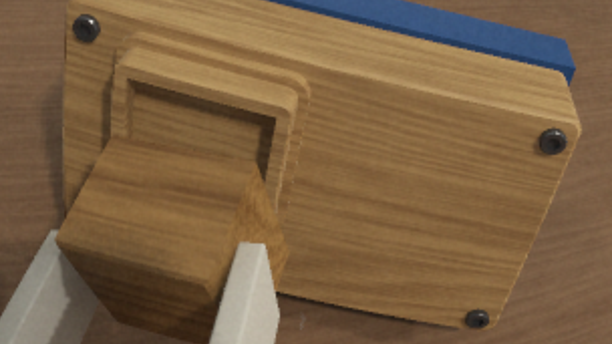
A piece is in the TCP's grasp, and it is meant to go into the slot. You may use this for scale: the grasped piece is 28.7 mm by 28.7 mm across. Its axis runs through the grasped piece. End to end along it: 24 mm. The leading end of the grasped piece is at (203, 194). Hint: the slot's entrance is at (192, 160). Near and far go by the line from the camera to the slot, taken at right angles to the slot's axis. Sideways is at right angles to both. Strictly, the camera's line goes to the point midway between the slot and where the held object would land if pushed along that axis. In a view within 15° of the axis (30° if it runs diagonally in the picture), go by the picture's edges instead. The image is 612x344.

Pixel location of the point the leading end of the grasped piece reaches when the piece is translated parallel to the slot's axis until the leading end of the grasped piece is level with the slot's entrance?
(216, 165)

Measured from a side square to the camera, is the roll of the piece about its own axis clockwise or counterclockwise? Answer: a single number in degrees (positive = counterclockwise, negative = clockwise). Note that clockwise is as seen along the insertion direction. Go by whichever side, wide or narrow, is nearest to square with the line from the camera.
28.9

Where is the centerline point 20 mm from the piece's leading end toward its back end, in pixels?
(163, 285)

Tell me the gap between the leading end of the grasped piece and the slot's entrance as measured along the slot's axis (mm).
9.5 mm

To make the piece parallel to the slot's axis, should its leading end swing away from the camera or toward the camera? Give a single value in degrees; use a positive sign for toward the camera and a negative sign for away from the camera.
-20.4

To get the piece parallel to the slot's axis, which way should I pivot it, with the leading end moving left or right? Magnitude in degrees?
Left, 0.8 degrees

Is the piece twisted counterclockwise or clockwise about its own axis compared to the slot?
Counterclockwise
